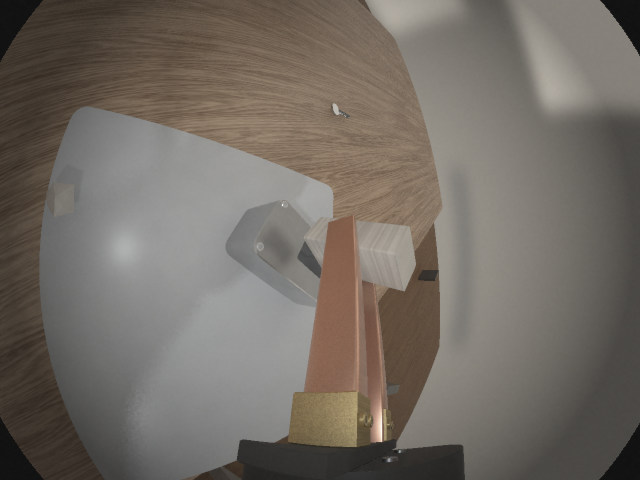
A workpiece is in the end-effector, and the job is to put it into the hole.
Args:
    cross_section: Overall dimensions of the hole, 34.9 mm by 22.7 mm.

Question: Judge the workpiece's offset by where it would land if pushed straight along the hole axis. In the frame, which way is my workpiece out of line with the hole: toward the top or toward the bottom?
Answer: top

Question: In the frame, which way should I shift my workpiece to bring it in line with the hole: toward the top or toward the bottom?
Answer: bottom

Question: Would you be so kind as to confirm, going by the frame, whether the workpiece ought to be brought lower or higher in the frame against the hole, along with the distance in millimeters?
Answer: Lower, 10.7 mm

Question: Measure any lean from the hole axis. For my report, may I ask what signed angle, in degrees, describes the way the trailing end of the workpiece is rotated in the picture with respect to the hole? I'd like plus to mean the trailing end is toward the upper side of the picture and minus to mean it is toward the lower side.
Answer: -10°

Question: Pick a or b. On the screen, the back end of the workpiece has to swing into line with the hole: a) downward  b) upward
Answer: b

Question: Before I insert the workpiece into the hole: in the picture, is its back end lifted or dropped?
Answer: Dropped

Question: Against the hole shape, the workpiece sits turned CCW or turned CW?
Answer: CW

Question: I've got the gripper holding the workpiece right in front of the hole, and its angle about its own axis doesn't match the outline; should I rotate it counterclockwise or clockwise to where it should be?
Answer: Rotate it 10° counterclockwise.

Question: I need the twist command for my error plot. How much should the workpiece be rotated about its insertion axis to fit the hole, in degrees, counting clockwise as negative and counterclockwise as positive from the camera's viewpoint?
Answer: 10°

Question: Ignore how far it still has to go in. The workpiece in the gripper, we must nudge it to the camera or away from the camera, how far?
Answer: Away from the camera, 18.4 mm.

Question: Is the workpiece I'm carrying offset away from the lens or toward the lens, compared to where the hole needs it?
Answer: It's offset toward the lens.
